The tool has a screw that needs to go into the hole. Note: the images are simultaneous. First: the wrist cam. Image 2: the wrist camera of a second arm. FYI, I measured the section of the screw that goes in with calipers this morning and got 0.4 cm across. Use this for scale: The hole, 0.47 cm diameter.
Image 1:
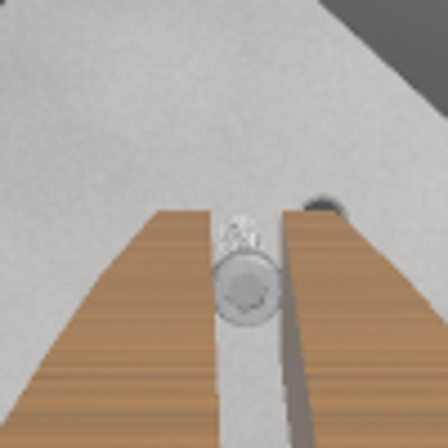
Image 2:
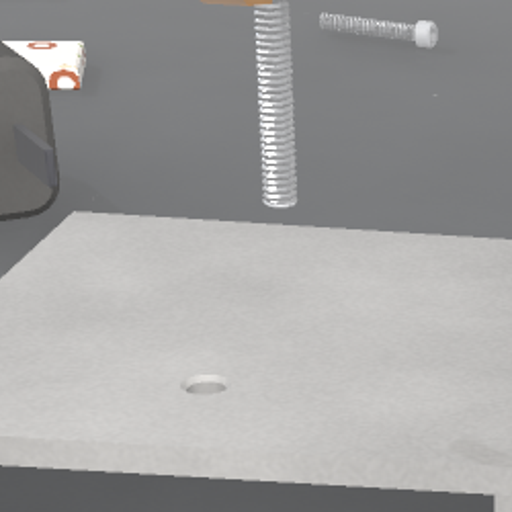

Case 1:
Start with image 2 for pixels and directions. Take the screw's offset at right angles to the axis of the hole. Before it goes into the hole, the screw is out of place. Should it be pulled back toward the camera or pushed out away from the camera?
Pulled back
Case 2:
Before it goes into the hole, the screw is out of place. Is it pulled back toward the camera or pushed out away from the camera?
Pushed out
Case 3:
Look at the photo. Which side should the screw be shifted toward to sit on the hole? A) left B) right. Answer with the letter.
A
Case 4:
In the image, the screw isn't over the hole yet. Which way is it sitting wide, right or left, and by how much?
Right, 10 mm
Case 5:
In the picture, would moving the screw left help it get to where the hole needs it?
Yes
